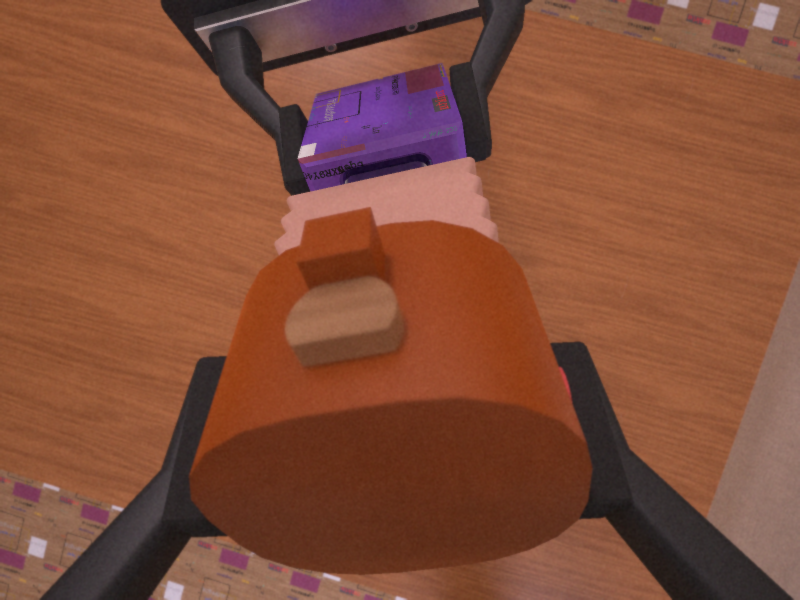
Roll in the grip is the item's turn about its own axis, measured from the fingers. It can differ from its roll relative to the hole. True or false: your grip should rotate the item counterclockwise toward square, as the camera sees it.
False

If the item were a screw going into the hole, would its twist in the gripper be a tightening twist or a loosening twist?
It would be a loosening twist of 11 degrees.
